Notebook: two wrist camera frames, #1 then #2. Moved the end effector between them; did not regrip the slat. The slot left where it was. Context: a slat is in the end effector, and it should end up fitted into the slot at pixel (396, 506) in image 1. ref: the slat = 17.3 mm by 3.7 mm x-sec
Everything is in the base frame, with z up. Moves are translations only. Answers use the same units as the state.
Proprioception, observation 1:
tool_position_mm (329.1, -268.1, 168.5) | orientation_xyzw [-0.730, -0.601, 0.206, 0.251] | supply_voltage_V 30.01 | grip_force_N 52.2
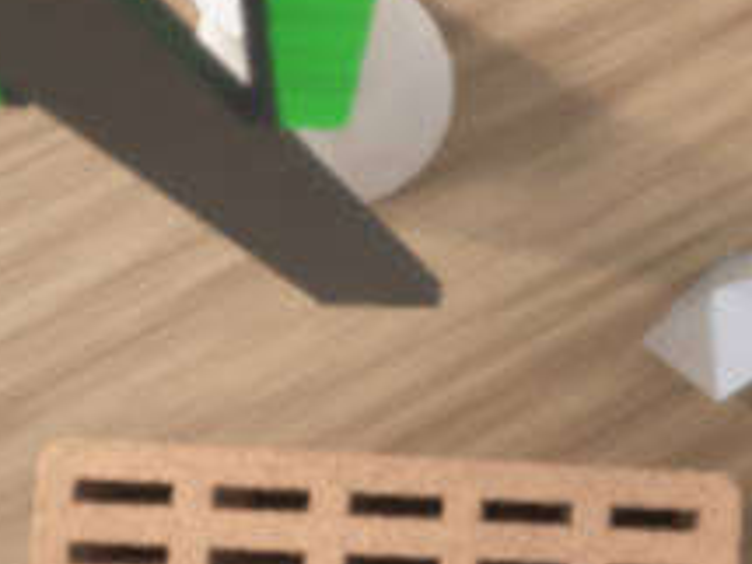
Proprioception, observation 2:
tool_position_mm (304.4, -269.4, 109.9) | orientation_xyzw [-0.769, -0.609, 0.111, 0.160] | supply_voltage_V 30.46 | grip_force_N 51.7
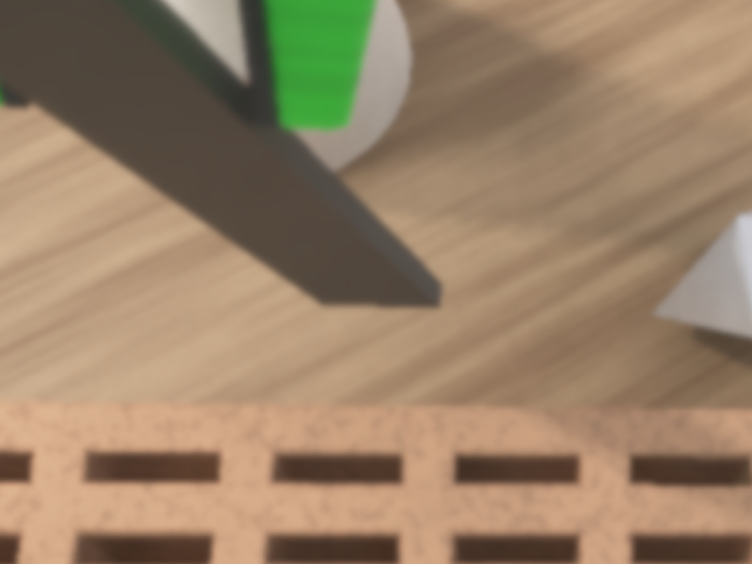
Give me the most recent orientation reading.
[-0.769, -0.609, 0.111, 0.160]

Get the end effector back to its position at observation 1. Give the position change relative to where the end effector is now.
(24.7, 1.3, 58.6)

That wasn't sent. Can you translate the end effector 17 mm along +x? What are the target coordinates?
(321.4, -269.4, 109.9)
